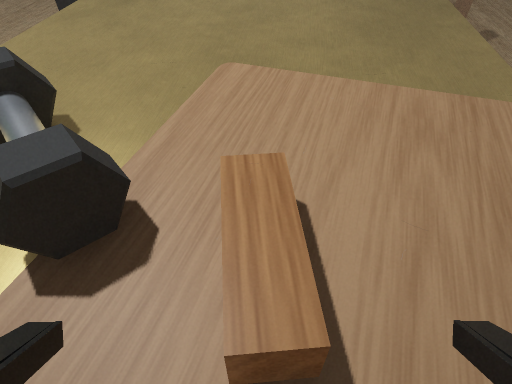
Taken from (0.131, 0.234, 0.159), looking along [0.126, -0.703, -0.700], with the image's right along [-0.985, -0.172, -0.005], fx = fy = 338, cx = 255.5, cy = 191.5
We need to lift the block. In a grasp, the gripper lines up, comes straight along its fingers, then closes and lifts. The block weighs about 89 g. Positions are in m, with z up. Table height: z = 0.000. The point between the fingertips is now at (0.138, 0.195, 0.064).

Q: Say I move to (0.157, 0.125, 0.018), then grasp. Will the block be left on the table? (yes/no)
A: no
